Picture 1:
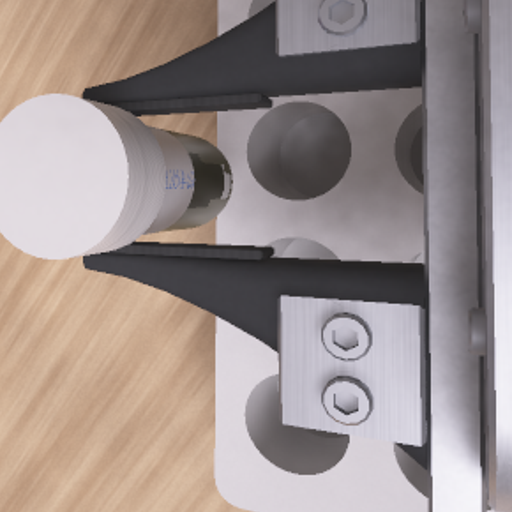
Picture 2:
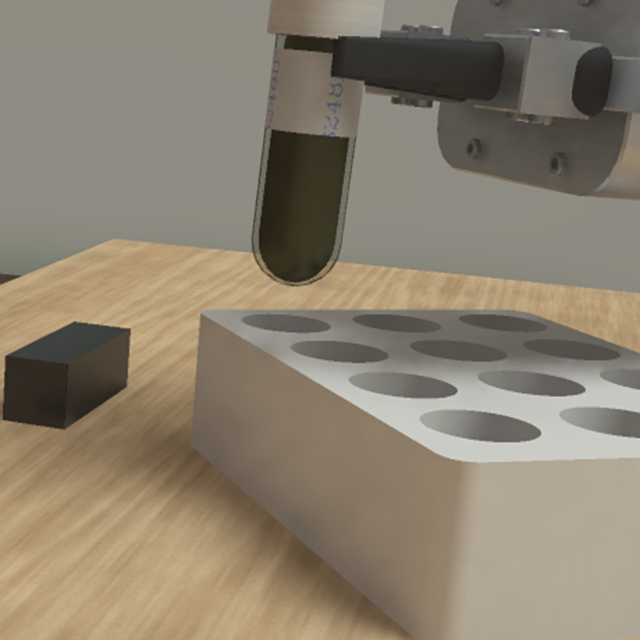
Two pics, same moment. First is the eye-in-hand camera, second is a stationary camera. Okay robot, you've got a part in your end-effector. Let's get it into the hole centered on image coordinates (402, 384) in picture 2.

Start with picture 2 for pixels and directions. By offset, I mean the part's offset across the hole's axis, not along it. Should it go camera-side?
Yes.

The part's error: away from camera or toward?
Away from the camera.

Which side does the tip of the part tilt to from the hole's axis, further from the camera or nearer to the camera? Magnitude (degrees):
Nearer, 1°

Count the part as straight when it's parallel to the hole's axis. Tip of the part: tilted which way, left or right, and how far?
2° to the left

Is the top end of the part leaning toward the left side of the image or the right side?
Right side
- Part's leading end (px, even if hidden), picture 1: [197, 182]
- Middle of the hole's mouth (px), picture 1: [296, 286]
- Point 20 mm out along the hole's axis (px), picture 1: [272, 297]
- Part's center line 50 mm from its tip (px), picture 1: [103, 178]
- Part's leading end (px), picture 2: [290, 284]
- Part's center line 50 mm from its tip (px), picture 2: [320, 54]
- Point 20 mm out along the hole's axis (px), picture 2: [413, 291]
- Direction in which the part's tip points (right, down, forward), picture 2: [-0.10, 0.97, 0.21]
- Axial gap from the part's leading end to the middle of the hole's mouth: 17 mm
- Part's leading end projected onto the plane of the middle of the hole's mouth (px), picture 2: [284, 359]
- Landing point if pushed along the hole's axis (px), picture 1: [222, 183]
